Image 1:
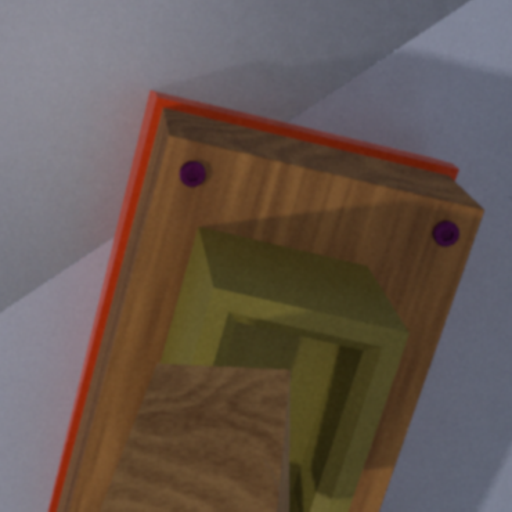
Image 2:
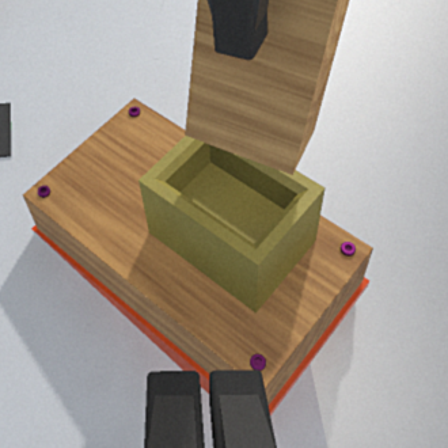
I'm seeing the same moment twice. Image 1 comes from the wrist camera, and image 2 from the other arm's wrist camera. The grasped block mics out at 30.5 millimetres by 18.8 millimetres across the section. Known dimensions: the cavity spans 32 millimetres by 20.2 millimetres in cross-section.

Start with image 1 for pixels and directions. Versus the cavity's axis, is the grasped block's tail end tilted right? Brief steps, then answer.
Tip at (223, 463)
10 mm back along its center line: (217, 497)
If it were straight, that would be at (231, 501)
The difference has a component of 12.5 px left
At about 7.34 px/mm, that's 12.5 / 7.34 = 1.7 mm
Its tail end leans asin(1.7 / 10) = 10° that way, so its tip points right
=> No

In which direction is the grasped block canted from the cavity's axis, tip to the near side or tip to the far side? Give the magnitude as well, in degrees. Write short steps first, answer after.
Tip at (223, 463)
10 mm back along its center line: (217, 497)
If it were straight, that would be at (231, 501)
The difference has a component of 6.0 px to the near side
At about 6.51 px/mm, that's 6.0 / 6.51 = 0.9 mm
Its tail end leans asin(0.9 / 10) = 5° that way, so its tip points to the far side
=> Far side, 5°

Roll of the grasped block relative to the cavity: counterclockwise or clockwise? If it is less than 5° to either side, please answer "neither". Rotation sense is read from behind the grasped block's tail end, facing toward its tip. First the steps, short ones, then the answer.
Across its tip, its midline runs from (164, 459) to (284, 467)
Matched to the cavity, that would run from (166, 445) to (281, 482)
So it's rolled about 15° counterclockwise
=> Counterclockwise

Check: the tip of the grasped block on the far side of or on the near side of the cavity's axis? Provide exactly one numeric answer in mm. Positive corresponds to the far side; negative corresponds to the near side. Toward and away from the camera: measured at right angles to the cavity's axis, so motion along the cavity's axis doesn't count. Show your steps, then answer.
Image 1: tip at (223, 463), cavity at (273, 433)
Image 2: tip at (249, 135), cavity at (230, 183)
Let g be the gap along the axis, d the offset away from image 1's camera, and s the offset to the right in image 1
s ≈ -8.2 mm
In image 1 it looks 2.3 mm out along the axis: 0.49 g + 0.87 d + 0.04 s = 2.3
In image 2 it looks 5.5 mm across the axis (right is positive): -0.98 d - 0.19 s = 5.5
Solving: g = 12.5 mm, d = -4.0 mm
=> -4.0

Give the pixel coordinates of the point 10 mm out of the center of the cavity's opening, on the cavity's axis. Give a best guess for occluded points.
(282, 466)

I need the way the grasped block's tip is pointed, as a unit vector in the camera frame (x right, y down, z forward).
[0.20, -0.22, 0.95]

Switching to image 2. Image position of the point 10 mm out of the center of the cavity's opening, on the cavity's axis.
(229, 162)

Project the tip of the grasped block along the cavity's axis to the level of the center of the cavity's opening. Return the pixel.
(248, 162)

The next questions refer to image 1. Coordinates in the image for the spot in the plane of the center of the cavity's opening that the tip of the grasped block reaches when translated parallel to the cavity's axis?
(215, 422)

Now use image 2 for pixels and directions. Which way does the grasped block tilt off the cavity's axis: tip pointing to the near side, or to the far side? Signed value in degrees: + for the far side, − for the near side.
-9
